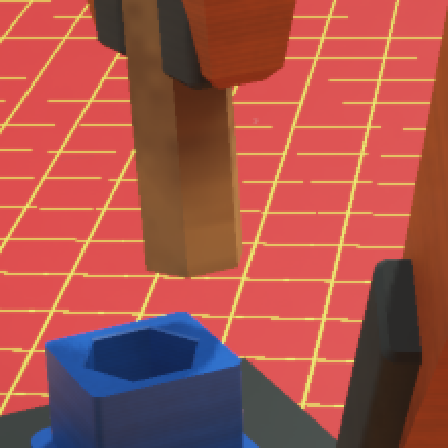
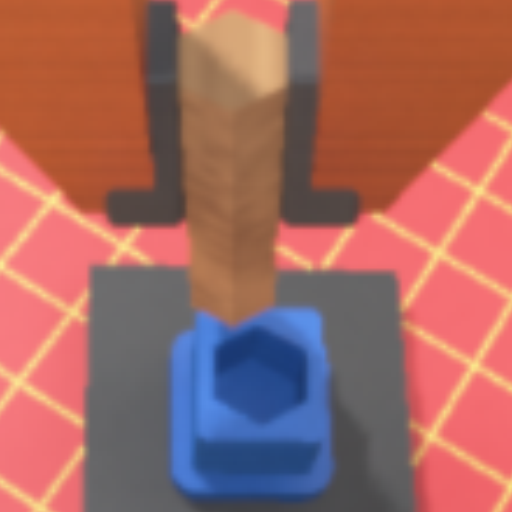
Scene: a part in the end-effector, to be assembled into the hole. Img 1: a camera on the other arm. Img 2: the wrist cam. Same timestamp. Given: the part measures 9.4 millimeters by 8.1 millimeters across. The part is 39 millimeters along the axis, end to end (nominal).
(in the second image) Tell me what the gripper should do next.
Swing the part's upper end 5.0° to the right, pivoting on its bottom. Move the part 4.7 mm to the right and 5.9 mm toward the viewer. Then push it straight in.
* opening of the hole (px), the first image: [141, 352]
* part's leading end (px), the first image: [194, 260]
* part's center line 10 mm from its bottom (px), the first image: [186, 150]
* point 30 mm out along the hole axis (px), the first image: [123, 15]
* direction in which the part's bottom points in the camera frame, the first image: [0.10, 0.90, 0.42]
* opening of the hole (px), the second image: [260, 373]
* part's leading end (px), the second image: [232, 283]
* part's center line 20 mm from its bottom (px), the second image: [232, 183]
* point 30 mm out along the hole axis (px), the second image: [297, 232]
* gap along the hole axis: 6.1 mm
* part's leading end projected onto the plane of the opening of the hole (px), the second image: [227, 310]
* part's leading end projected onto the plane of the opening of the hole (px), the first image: [197, 322]
